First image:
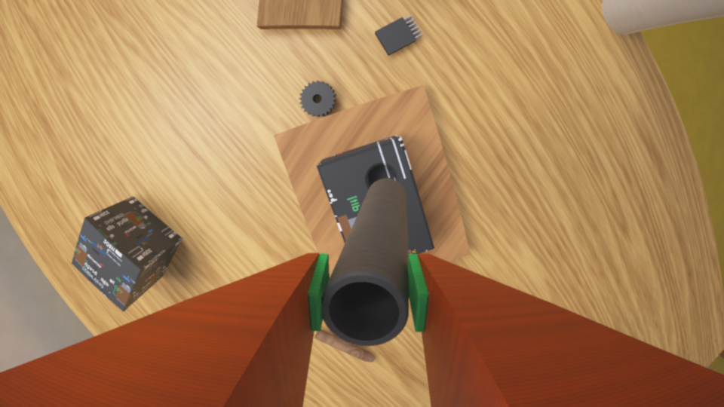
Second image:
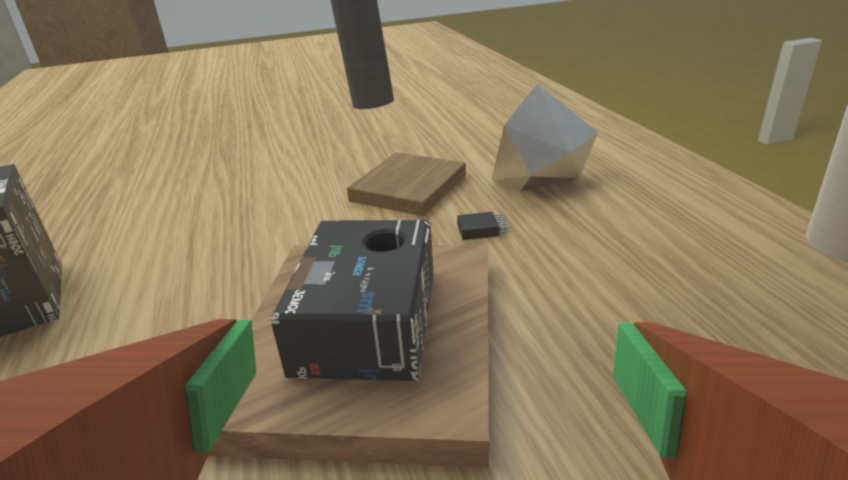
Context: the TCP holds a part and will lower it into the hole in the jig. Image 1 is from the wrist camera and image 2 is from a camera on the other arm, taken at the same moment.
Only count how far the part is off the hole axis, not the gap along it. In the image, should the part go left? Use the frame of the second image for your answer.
Yes
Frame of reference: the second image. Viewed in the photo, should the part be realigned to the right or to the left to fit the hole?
Left
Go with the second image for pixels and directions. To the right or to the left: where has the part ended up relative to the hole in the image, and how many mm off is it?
To the right, 2.0 mm
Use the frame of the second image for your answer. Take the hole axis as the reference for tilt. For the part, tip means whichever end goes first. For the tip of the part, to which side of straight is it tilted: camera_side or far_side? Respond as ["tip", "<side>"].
["tip", "camera_side"]
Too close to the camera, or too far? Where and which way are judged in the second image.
Too far.
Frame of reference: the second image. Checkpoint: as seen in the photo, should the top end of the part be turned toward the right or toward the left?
right
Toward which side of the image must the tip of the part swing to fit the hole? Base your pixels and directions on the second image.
Left
